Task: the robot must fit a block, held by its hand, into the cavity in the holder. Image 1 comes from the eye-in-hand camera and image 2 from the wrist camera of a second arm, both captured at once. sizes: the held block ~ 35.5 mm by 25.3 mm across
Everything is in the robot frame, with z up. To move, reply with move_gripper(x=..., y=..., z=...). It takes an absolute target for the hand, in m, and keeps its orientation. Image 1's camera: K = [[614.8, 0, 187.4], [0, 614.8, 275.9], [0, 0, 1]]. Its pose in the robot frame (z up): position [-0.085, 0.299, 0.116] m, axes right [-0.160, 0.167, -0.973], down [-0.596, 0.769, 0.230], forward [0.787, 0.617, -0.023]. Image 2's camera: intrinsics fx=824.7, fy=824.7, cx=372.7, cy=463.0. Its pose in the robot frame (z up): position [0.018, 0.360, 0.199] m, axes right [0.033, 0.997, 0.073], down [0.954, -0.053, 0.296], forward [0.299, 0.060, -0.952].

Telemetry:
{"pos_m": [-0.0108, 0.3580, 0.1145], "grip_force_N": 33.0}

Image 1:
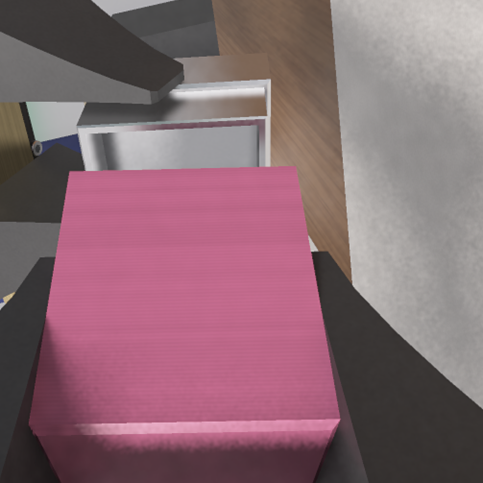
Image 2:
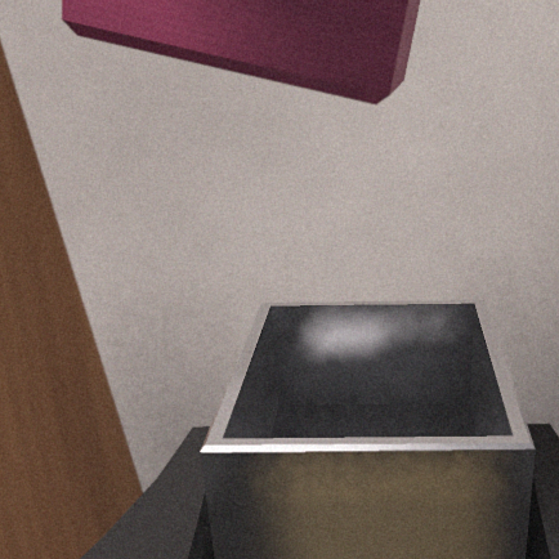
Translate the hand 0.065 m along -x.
move_gripper(x=-0.0758, y=0.3580, z=0.1145)
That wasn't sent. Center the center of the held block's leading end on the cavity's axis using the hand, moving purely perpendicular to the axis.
move_gripper(x=-0.0098, y=0.3670, z=0.1193)
